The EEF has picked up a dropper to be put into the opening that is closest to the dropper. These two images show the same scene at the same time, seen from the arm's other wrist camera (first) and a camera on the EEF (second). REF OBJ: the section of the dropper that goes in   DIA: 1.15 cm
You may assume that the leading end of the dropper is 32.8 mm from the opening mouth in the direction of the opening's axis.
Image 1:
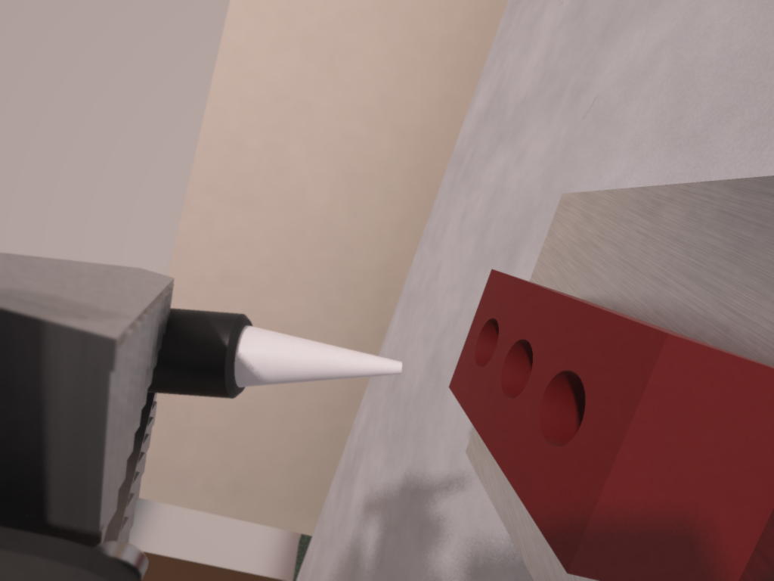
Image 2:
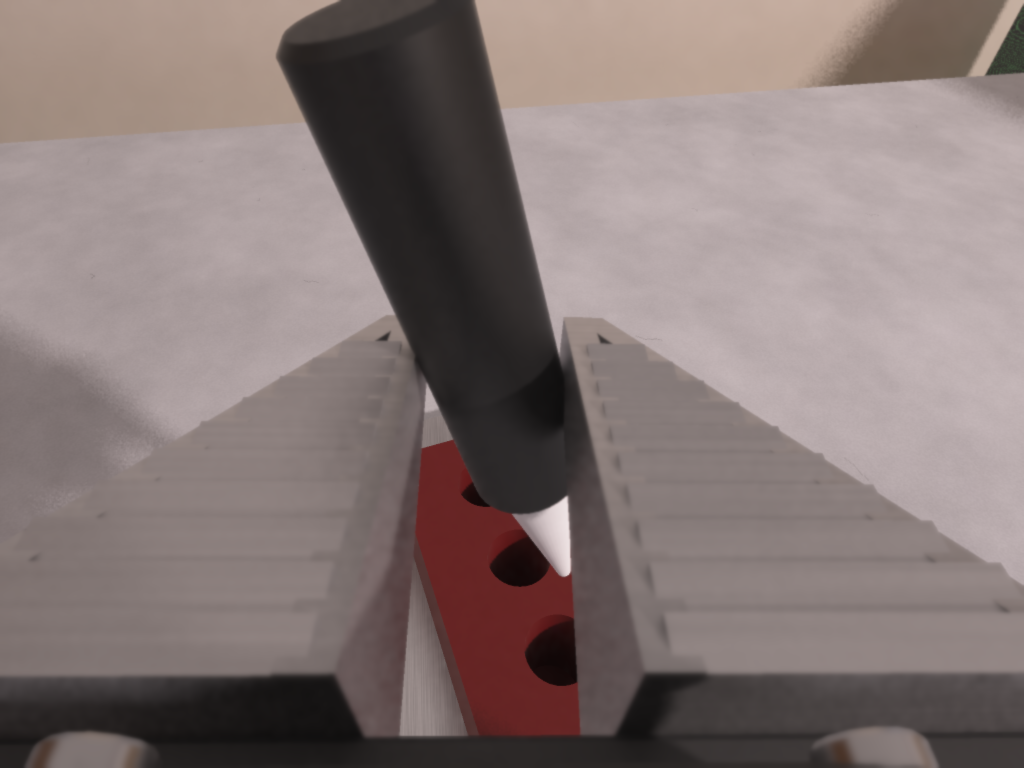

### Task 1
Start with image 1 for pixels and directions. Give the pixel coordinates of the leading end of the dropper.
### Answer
(401, 368)
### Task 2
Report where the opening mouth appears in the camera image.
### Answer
(560, 407)
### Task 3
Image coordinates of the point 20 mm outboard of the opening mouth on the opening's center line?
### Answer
(467, 380)
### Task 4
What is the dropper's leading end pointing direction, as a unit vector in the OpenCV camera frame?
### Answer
[1.00, 0.08, 0.03]
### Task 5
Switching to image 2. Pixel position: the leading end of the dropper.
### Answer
(563, 570)
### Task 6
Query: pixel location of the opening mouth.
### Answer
(559, 648)
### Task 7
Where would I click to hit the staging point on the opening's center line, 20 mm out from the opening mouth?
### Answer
(568, 606)
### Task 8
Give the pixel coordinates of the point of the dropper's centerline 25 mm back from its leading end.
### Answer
(535, 488)
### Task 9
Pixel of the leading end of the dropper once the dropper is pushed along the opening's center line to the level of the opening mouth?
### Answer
(550, 646)
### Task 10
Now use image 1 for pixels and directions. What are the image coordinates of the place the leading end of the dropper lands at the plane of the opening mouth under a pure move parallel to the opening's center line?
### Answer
(555, 412)
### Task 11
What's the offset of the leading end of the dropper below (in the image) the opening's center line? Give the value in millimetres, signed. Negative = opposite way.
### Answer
1.2
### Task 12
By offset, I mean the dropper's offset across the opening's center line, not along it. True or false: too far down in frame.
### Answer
True
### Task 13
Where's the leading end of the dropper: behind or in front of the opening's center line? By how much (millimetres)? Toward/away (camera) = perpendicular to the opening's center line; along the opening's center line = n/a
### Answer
1.6 mm behind
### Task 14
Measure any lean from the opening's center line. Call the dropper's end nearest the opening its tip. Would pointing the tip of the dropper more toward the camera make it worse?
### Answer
Yes
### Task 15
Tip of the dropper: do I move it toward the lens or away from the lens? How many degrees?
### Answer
Away from the lens, 9°
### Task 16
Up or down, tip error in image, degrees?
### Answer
Up 12°
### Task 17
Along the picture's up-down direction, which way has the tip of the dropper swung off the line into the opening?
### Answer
Upward
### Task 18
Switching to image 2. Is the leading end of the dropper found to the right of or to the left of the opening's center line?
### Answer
Left
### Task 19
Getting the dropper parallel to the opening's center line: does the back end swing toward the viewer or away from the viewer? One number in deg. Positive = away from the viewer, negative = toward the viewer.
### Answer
4
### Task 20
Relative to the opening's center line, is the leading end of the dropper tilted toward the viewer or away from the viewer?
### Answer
Away
